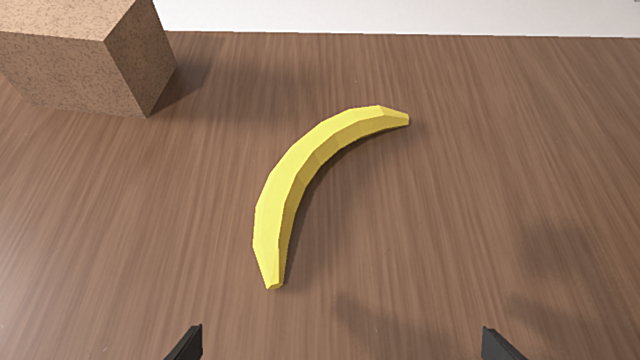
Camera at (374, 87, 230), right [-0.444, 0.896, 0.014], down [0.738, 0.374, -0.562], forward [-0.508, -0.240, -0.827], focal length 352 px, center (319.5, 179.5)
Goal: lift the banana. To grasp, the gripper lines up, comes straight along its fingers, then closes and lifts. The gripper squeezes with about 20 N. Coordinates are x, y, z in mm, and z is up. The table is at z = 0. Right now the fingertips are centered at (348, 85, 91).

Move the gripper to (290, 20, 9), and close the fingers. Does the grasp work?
Yes

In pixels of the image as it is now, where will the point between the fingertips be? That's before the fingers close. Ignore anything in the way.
(283, 234)

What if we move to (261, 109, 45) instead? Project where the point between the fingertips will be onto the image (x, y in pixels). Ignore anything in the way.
(436, 228)

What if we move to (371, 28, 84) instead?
(183, 328)

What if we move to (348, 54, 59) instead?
(276, 320)

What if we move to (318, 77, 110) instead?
(359, 240)

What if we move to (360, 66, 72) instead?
(283, 354)
